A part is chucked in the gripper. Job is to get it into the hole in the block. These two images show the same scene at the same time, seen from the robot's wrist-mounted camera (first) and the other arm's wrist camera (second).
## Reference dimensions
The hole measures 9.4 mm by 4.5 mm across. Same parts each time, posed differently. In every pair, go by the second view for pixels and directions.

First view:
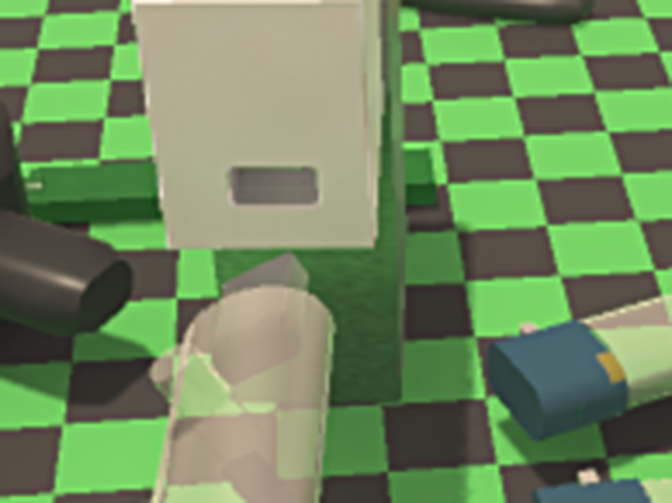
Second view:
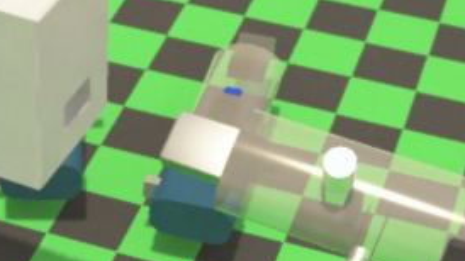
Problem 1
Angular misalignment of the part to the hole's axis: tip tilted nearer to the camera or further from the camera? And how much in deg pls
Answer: Nearer, 1°

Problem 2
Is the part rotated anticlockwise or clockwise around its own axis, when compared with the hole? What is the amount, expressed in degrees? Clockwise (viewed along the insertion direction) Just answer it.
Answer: Anticlockwise, 28°

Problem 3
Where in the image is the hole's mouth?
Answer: [78, 103]

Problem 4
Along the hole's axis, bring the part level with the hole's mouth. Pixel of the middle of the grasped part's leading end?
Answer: [79, 109]

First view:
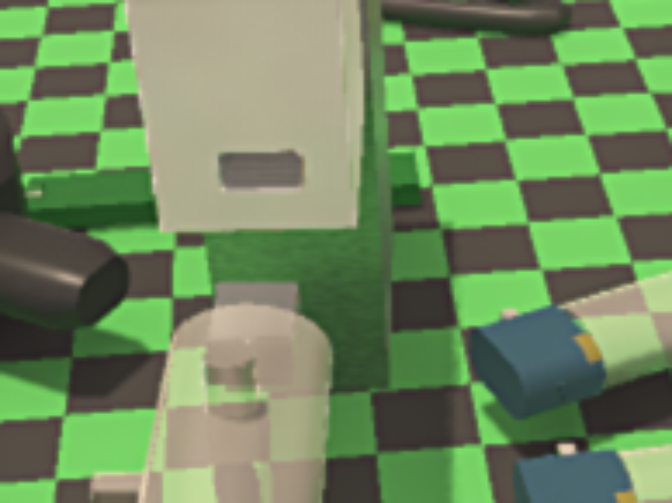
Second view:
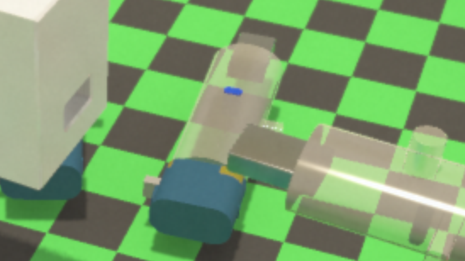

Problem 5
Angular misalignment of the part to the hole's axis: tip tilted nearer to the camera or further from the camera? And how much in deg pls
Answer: 0°

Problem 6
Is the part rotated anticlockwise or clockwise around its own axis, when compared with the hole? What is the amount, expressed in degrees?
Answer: Clockwise, 2°

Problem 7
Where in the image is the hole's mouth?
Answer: [78, 103]

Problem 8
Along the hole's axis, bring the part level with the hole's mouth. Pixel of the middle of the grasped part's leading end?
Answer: [83, 99]

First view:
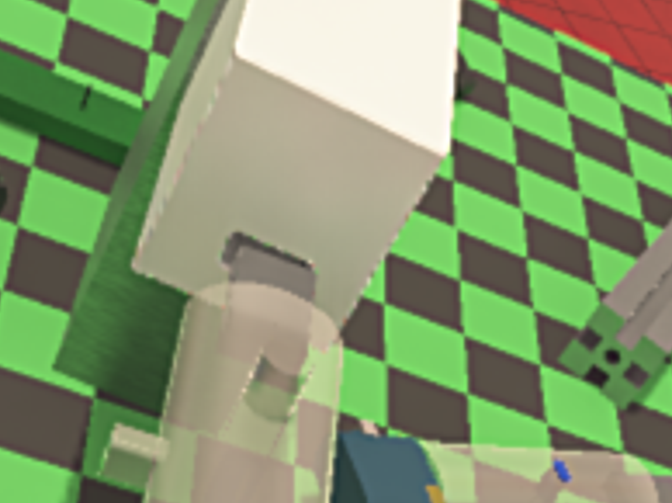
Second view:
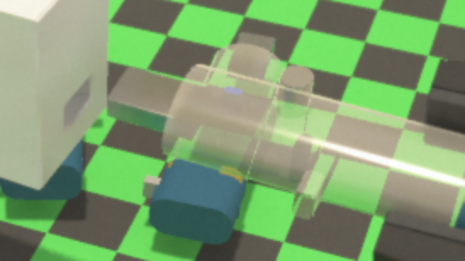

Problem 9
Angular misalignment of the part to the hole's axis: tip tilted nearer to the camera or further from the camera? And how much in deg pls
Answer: Nearer, 1°

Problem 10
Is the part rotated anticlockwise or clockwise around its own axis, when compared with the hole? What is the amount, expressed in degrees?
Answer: Anticlockwise, 4°

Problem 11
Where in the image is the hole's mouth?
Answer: [78, 103]

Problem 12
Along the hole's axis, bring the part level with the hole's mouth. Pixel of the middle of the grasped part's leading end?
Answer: [77, 79]

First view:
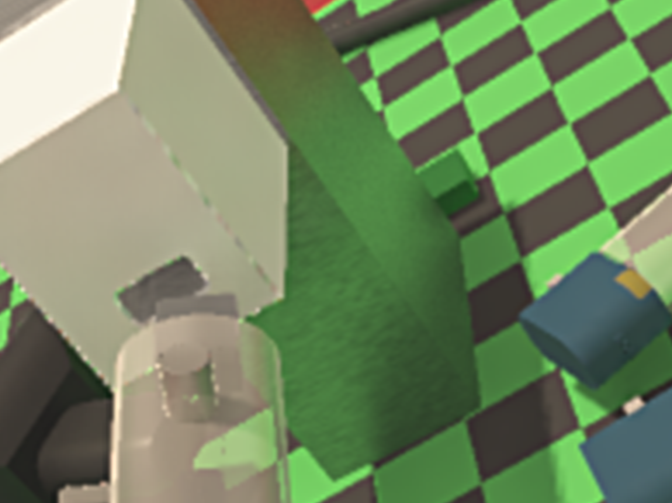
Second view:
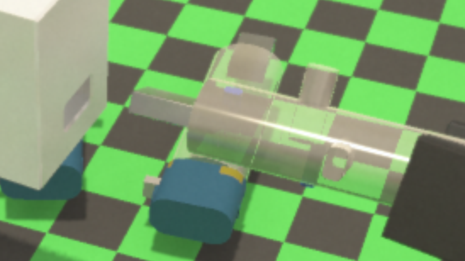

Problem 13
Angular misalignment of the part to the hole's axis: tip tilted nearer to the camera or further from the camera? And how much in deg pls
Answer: Nearer, 3°

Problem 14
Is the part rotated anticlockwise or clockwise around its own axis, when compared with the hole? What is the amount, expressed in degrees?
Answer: Clockwise, 29°

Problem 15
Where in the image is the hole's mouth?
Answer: [78, 103]

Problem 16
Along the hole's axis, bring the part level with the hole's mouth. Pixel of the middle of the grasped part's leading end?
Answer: [93, 85]

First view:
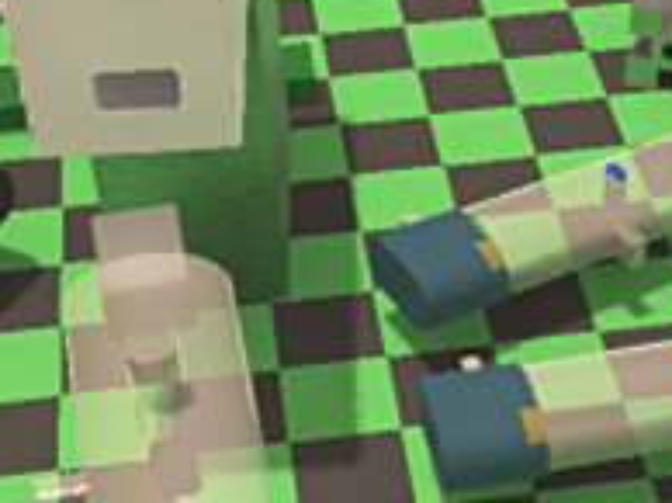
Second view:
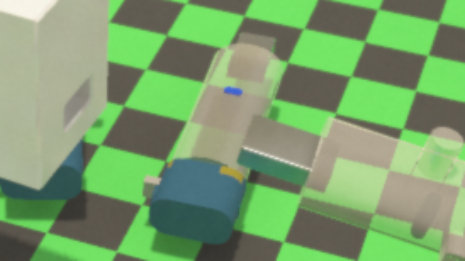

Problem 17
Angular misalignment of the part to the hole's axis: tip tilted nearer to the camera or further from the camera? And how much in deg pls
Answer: Nearer, 12°

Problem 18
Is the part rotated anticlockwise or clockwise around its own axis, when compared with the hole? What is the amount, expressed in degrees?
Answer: 0°

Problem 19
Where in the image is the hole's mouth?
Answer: [78, 103]

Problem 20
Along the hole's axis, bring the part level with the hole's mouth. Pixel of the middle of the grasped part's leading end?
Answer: [83, 89]
